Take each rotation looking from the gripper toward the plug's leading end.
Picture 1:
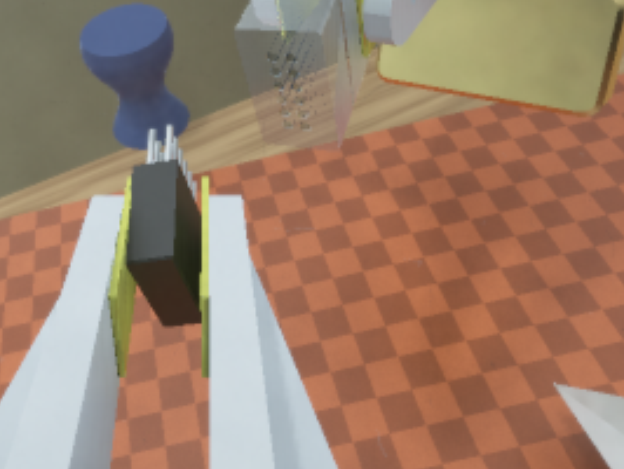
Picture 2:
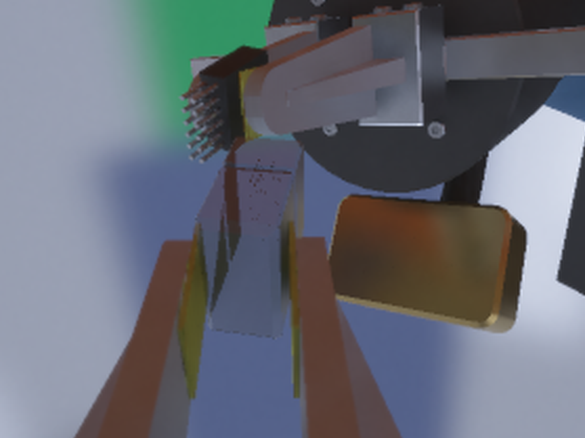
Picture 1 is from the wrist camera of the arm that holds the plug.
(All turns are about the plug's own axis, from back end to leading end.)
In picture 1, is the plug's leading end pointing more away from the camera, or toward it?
away
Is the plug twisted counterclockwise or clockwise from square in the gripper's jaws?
counterclockwise
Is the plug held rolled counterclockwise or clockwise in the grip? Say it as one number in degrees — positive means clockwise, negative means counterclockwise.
-14
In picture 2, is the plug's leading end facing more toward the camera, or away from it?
toward
